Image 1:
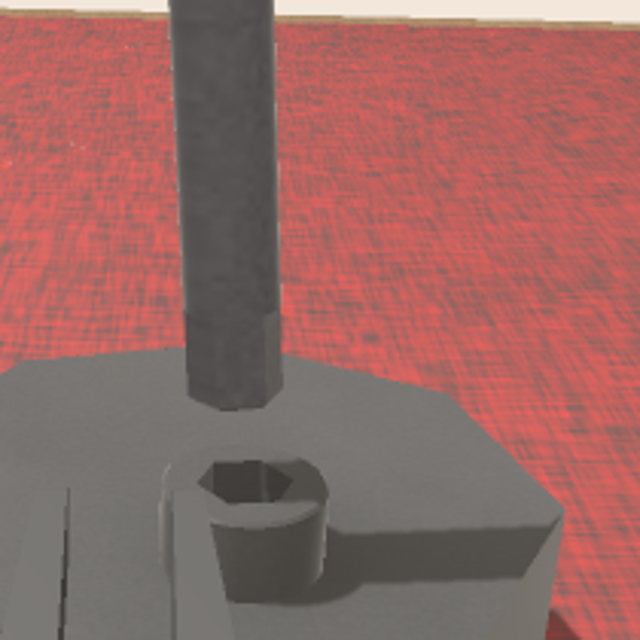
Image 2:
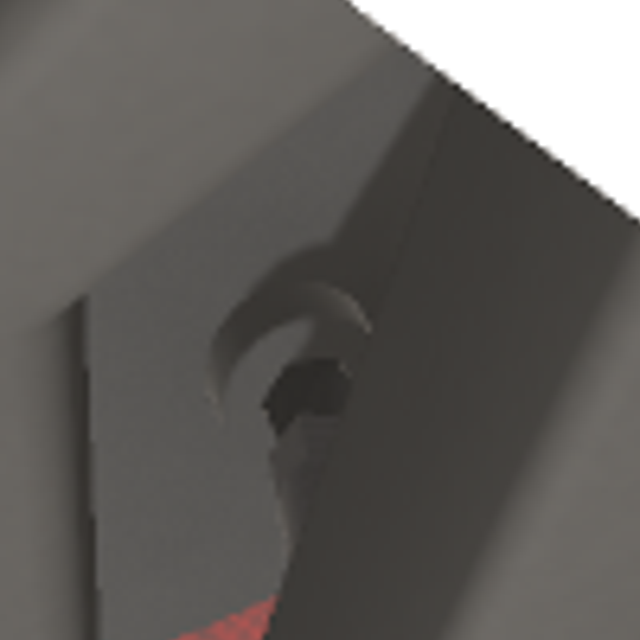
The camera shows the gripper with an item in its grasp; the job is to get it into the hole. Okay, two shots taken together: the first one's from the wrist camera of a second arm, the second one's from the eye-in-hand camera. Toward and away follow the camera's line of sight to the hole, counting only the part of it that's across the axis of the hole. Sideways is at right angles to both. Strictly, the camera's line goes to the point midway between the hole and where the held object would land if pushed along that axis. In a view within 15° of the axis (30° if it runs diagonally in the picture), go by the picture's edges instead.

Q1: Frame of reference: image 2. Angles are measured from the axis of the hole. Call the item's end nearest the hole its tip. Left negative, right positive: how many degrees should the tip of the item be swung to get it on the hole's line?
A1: -6°
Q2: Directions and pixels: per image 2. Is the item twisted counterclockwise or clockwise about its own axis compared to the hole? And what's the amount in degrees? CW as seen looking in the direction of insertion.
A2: 1° clockwise
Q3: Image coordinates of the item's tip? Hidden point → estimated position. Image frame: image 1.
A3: (235, 397)
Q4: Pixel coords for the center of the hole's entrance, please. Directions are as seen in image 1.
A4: (245, 481)
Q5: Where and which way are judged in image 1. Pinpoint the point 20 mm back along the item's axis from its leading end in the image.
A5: (228, 208)
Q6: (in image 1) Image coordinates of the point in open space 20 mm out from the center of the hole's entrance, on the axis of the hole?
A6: (255, 306)
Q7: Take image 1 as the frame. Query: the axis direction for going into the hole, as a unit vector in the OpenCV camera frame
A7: [-0.02, 0.91, 0.42]
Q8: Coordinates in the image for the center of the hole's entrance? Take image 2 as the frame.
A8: (310, 403)
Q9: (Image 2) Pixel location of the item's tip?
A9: (318, 453)
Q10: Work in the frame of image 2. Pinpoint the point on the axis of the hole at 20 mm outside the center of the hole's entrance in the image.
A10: (356, 492)
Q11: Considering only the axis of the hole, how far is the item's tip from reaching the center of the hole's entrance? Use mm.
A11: 9.6 mm
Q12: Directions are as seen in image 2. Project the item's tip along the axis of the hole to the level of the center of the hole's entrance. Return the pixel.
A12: (297, 412)
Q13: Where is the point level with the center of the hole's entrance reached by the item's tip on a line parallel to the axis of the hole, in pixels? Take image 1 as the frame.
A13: (231, 478)
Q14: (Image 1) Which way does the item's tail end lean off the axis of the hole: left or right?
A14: left
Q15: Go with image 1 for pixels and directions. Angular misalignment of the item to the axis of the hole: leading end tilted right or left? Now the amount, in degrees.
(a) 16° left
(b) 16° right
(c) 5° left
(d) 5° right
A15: d
